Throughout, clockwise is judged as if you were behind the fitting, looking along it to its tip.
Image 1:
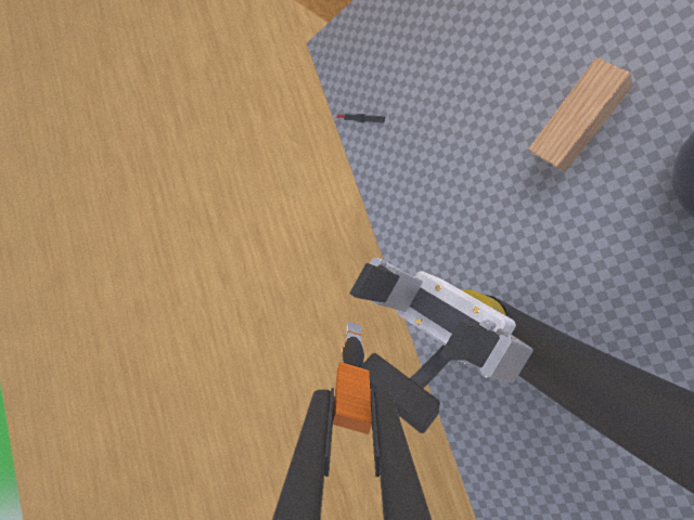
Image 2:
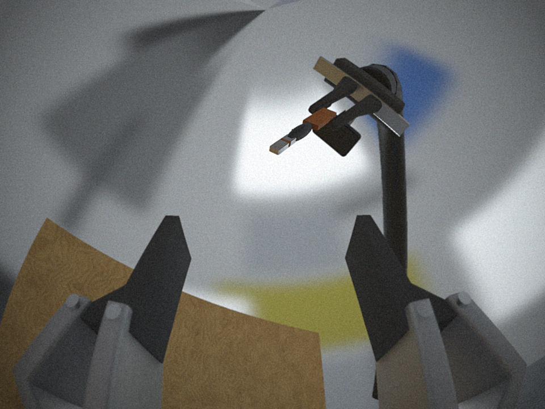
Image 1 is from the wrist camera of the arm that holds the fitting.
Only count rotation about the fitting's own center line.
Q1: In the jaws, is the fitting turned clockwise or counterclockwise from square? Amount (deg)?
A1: clockwise, 17 degrees
